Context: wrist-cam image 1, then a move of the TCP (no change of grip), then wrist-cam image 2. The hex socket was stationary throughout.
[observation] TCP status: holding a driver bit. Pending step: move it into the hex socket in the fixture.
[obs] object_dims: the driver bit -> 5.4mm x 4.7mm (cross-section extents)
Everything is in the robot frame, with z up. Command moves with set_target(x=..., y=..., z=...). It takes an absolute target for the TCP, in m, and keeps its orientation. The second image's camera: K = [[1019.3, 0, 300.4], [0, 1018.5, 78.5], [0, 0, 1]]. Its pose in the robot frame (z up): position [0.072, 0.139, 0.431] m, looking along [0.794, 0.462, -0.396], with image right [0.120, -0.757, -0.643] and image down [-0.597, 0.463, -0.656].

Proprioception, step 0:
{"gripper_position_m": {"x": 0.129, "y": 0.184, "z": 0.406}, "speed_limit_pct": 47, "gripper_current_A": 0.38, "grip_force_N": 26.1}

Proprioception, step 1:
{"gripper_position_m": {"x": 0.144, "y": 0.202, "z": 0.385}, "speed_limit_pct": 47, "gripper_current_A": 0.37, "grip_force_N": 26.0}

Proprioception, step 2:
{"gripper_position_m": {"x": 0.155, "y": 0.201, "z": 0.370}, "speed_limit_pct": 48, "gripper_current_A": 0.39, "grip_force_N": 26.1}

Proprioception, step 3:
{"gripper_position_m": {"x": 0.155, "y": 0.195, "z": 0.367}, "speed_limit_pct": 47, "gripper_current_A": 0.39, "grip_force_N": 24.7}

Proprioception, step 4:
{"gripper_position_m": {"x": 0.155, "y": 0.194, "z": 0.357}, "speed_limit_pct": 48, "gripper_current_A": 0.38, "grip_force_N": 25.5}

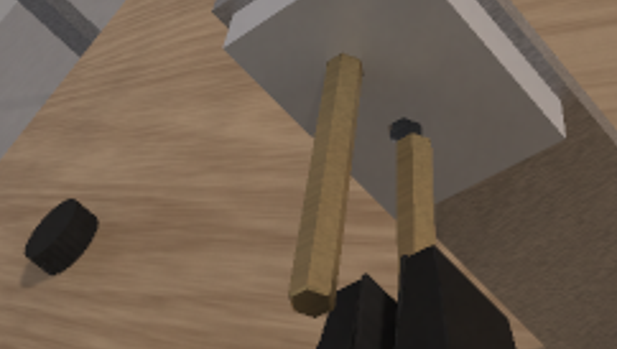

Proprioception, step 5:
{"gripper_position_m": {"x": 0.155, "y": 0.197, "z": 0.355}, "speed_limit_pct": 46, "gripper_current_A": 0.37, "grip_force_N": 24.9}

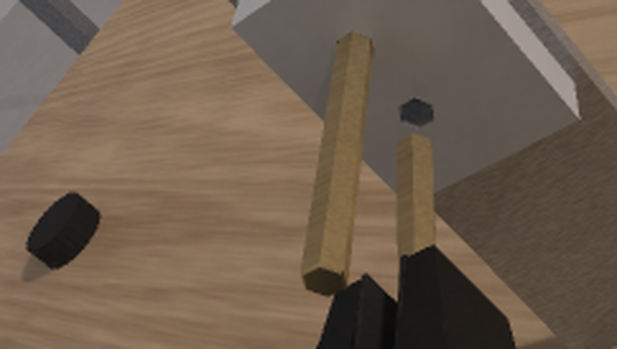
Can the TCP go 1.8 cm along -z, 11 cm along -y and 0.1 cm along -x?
set_target(x=0.154, y=0.087, z=0.337)
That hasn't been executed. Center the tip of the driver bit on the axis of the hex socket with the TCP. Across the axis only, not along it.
set_target(x=0.155, y=0.197, z=0.355)
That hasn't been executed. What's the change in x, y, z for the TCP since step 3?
{"x": 0.000, "y": 0.002, "z": -0.012}
